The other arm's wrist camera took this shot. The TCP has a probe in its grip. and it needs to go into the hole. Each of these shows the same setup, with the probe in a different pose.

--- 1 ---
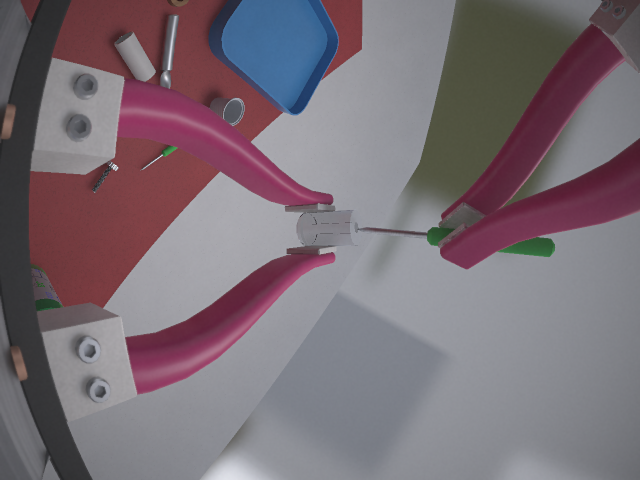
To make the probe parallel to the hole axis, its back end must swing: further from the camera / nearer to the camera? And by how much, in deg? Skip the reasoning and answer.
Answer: nearer, 4°
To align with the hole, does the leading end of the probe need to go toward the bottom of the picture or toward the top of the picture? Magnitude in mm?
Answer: up, 1 mm
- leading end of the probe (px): (357, 229)

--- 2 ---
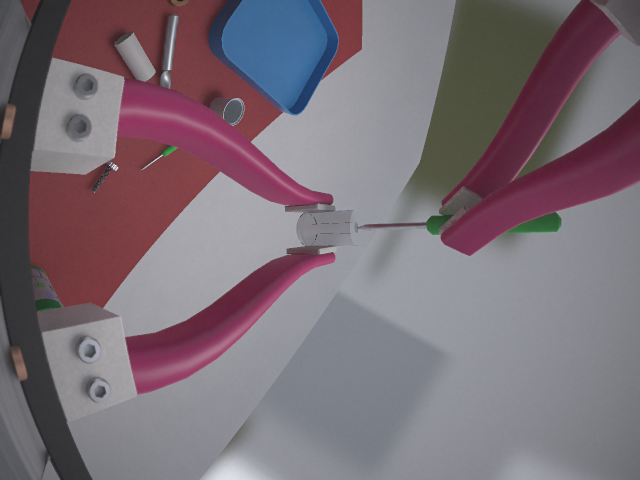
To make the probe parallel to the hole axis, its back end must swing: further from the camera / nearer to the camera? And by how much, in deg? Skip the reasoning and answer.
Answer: 0°
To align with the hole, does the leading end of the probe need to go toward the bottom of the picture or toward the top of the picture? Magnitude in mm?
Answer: 0 mm
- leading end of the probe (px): (357, 227)

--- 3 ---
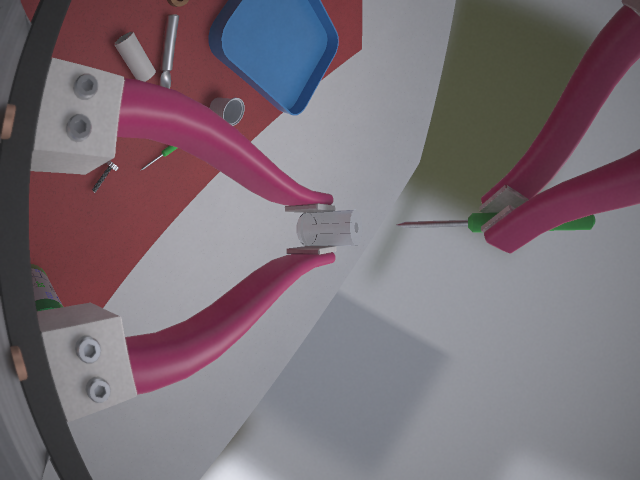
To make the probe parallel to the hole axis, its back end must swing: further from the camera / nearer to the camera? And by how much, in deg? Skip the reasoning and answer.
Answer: 0°
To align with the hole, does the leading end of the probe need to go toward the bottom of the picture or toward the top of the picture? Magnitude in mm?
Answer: 0 mm
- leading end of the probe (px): (396, 225)

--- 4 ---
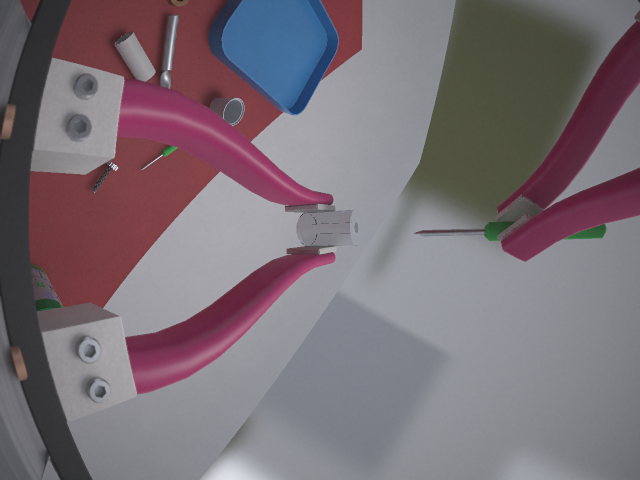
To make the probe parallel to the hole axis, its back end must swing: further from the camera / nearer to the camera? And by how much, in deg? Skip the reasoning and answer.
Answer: 0°
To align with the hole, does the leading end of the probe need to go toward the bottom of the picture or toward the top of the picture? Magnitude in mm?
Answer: up, 3 mm
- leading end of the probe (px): (413, 233)

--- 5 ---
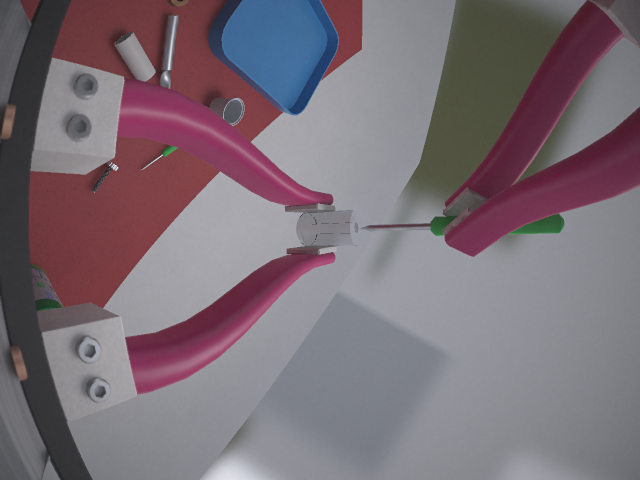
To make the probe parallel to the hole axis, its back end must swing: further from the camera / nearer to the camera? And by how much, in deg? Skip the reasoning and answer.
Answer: 0°
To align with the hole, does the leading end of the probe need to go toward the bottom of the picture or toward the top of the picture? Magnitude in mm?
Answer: 0 mm
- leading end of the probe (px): (360, 228)

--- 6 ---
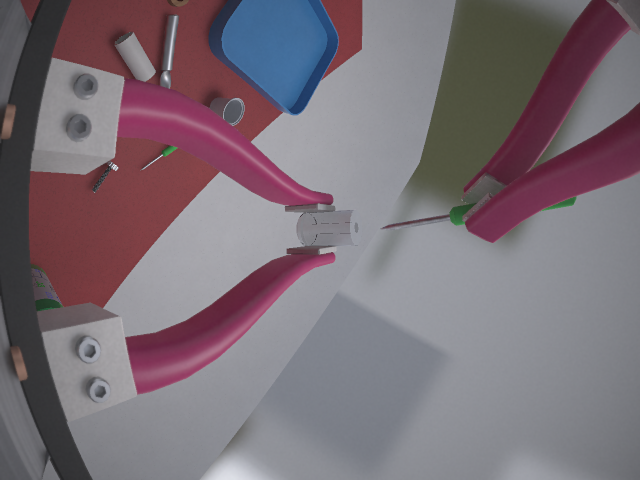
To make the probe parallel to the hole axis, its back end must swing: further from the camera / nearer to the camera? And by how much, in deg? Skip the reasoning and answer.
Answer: nearer, 1°
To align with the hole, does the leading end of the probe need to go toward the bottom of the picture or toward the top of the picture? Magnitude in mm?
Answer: up, 1 mm
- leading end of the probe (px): (380, 229)

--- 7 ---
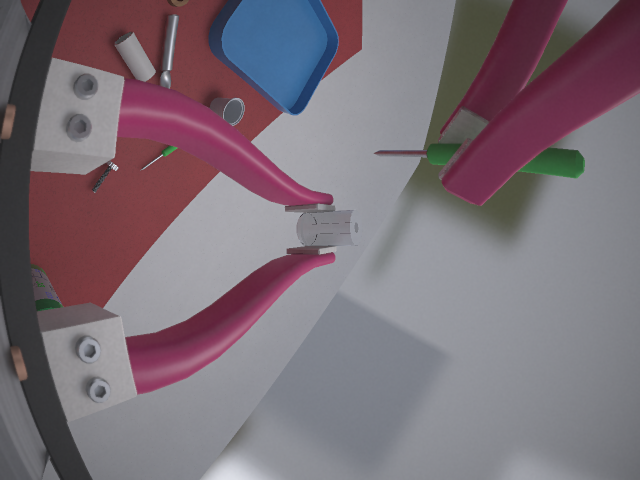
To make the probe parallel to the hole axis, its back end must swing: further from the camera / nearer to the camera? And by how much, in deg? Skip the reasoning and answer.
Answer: further, 31°
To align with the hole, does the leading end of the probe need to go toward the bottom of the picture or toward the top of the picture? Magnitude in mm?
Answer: down, 31 mm
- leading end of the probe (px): (373, 153)

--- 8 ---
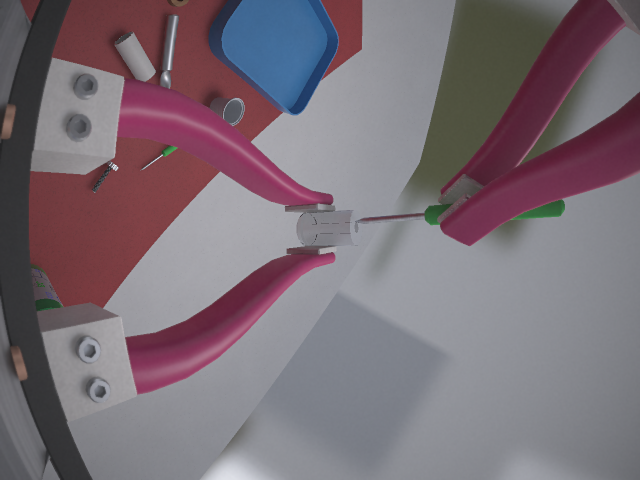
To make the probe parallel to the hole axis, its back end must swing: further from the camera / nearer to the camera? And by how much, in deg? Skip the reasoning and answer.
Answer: further, 3°
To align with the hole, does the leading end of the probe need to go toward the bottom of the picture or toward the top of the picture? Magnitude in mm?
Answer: down, 3 mm
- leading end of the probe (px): (355, 221)
